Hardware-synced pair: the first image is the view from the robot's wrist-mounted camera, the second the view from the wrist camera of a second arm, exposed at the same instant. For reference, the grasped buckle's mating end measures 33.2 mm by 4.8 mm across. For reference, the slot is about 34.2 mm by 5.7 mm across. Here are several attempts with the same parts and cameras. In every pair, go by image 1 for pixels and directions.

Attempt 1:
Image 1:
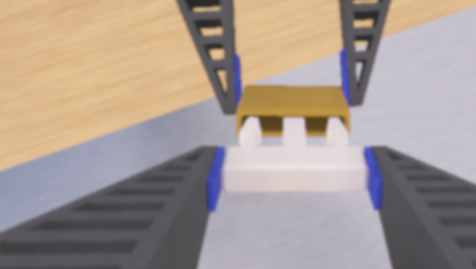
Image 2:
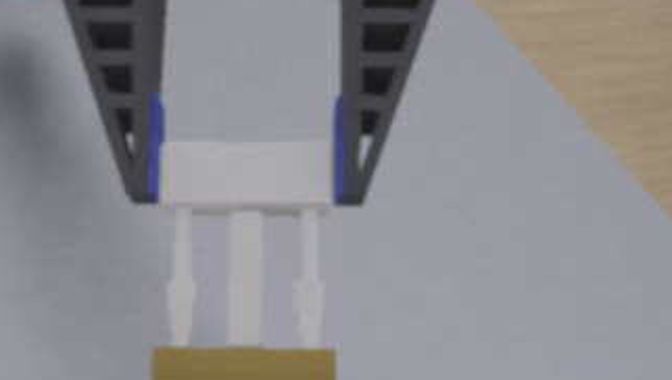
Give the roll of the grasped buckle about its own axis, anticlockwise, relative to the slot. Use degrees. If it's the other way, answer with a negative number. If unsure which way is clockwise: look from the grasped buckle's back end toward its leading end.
0
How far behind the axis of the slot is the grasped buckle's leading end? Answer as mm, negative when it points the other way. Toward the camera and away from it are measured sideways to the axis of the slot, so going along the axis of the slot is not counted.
0
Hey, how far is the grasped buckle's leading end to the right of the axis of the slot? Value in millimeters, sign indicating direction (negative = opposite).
0
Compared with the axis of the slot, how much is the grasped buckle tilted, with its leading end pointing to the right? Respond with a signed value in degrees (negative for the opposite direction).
0
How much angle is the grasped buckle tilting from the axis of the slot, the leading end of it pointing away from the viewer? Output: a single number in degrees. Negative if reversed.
0
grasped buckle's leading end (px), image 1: [293, 124]

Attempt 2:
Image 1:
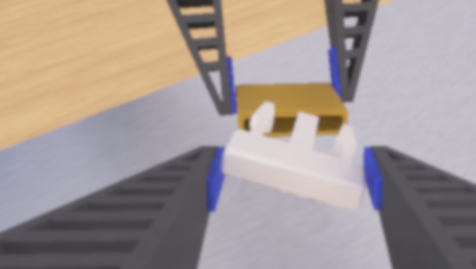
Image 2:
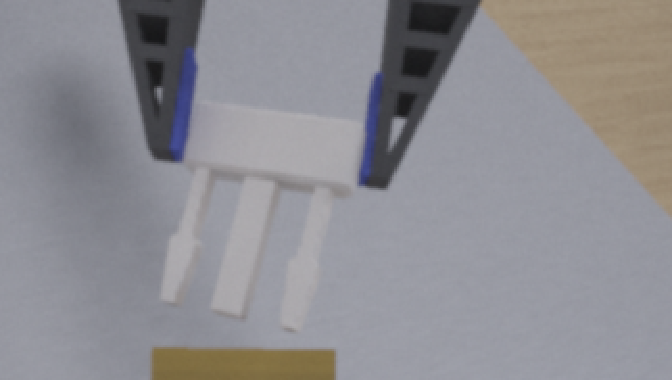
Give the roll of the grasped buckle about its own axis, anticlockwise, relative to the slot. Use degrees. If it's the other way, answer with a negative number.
-14
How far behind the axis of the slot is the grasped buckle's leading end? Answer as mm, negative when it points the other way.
-2
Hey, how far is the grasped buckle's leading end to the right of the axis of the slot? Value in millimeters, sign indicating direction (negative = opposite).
+4
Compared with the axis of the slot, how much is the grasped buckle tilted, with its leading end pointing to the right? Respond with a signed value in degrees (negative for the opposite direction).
+13
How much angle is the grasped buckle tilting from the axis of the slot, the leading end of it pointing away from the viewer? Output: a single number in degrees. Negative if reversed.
+5
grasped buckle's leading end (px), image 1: [307, 120]

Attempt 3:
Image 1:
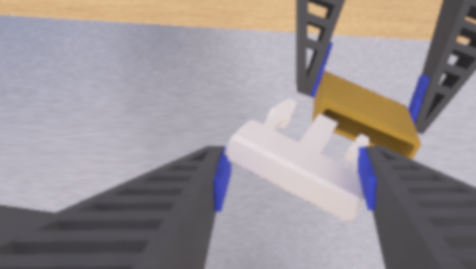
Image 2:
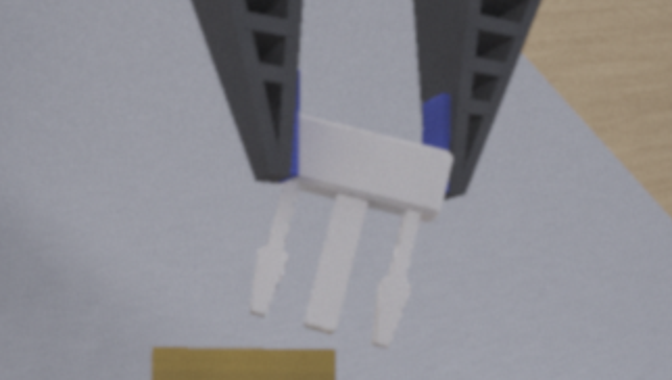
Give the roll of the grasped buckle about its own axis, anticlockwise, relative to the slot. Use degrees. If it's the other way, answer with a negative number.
+1
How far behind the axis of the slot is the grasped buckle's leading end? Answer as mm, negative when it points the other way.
-8
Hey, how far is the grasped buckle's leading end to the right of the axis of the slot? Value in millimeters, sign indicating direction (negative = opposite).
-14
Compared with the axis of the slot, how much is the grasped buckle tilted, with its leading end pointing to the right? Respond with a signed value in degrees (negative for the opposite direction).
+12
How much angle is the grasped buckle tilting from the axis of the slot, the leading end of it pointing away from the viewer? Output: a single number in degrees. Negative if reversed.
+7
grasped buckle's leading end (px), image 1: [325, 123]
